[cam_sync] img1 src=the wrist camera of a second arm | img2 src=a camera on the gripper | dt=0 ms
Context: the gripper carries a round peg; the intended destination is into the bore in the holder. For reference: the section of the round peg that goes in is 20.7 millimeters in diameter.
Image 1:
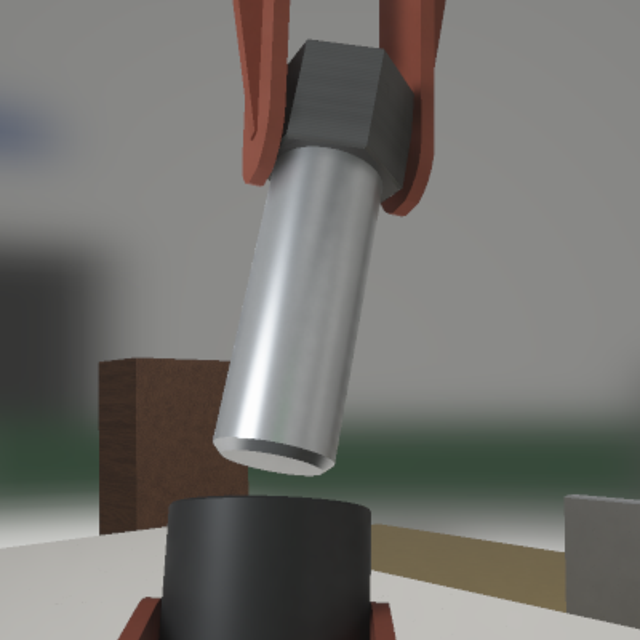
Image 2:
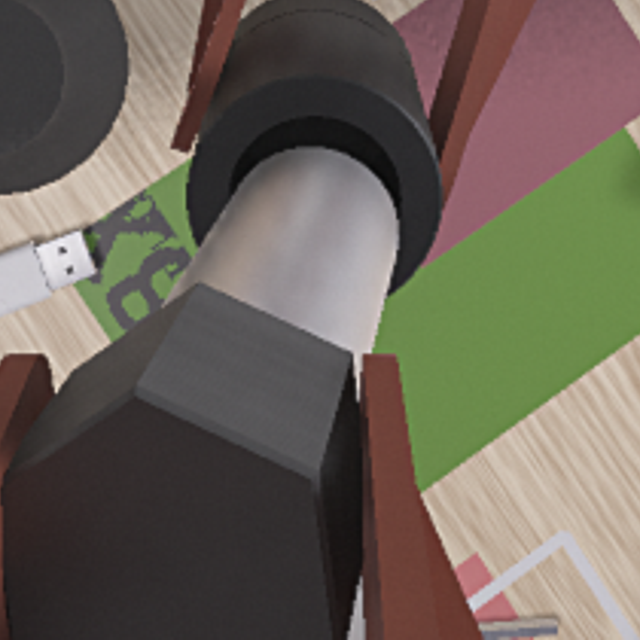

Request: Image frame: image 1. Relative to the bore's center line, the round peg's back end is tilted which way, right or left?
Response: right
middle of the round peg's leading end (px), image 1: (271, 463)
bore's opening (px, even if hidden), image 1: (271, 508)
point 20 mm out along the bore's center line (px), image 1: (276, 389)
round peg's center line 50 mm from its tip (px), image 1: (324, 199)
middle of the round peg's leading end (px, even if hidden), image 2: (314, 226)
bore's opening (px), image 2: (314, 199)
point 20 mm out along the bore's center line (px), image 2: (314, 263)
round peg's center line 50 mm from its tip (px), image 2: (232, 415)
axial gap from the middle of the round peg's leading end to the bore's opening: 7.4 mm
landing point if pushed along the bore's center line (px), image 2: (314, 204)
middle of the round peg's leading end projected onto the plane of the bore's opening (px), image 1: (270, 508)
